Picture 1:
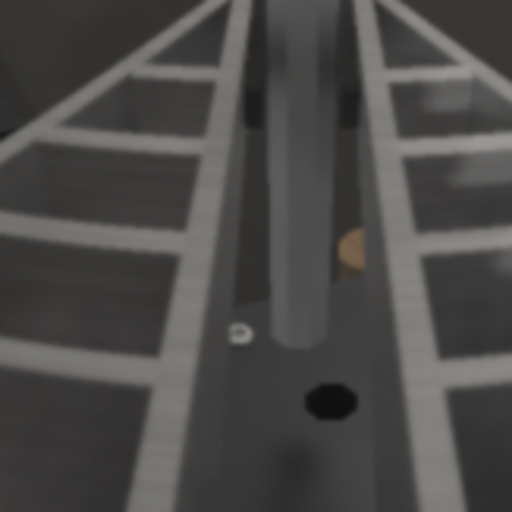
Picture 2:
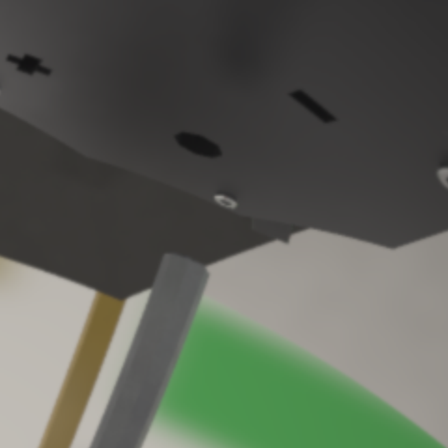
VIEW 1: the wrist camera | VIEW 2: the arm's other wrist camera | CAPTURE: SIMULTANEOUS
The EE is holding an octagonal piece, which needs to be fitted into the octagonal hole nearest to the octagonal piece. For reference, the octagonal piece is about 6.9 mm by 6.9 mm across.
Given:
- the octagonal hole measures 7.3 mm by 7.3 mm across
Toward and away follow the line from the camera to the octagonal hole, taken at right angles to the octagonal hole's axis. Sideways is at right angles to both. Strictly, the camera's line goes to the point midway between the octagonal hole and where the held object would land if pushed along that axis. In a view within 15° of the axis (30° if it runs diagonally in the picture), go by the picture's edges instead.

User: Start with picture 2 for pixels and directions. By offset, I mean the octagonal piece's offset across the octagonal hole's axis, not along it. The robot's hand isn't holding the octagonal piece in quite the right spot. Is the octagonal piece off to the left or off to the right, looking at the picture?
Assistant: It's off to the right.
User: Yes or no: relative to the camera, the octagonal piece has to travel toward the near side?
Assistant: Yes
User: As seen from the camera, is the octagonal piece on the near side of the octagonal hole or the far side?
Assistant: far
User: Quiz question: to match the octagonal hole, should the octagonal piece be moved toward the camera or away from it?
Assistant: Toward it
